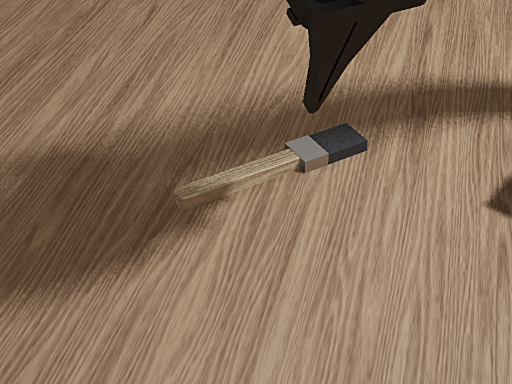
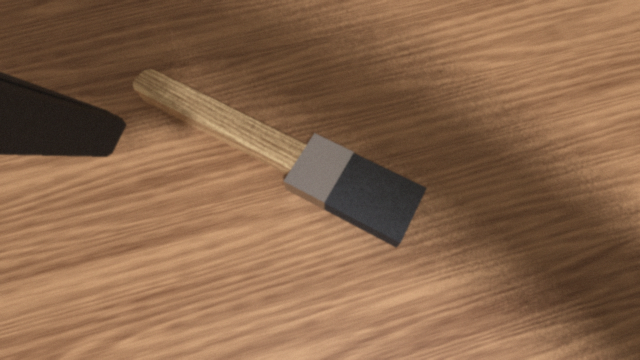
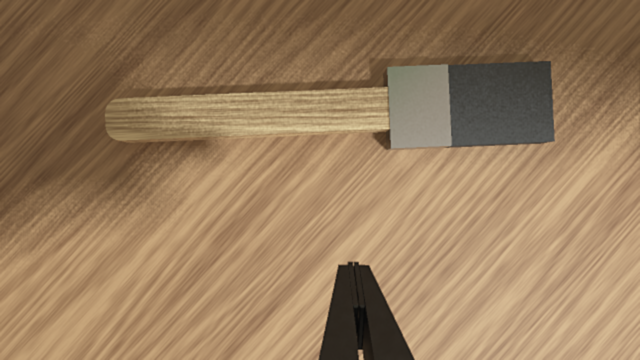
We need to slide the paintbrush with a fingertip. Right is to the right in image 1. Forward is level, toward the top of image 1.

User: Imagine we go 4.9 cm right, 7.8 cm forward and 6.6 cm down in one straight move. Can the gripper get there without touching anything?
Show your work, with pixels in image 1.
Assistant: Path of the gripper's tip: [309, 107] to [355, 122]
Height above the table: 10.1 cm to 3.5 cm
Nothing is in the way.
Answer: Yes.
